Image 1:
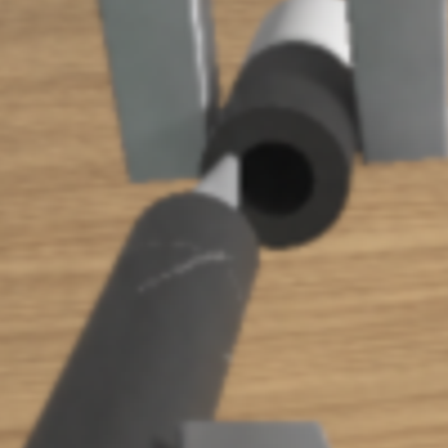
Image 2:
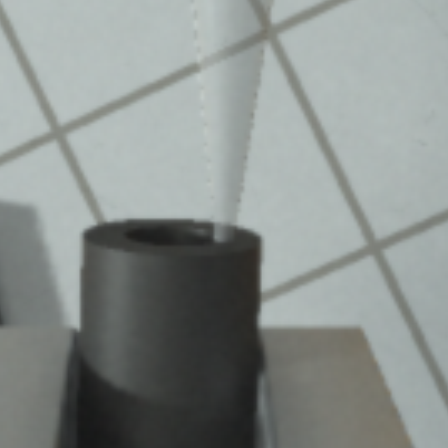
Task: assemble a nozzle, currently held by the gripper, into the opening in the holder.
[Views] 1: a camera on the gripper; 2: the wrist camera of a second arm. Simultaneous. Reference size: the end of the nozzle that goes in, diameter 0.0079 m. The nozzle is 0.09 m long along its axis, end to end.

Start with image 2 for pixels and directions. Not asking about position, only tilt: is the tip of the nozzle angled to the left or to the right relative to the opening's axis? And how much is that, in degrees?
0°
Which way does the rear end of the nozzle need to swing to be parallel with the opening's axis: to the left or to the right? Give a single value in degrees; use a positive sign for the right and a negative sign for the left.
0
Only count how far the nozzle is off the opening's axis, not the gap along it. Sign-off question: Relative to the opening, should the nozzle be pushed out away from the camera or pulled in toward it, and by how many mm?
Out away from the camera, 2.0 mm
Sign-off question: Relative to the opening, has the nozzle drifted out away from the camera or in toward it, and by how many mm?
In toward the camera, 2.0 mm
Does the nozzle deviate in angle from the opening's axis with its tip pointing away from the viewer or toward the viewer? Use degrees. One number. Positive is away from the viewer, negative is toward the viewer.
0
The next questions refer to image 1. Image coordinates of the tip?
[229, 162]
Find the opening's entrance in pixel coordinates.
[274, 179]
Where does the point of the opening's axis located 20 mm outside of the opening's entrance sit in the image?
[252, 249]
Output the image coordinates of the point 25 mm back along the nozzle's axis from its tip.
[194, 250]
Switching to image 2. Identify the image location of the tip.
[224, 240]
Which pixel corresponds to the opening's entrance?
[172, 236]
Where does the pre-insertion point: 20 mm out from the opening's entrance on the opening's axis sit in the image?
[179, 5]
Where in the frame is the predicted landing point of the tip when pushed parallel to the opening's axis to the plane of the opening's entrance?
[224, 242]
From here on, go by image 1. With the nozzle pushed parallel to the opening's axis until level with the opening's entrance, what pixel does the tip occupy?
[229, 162]
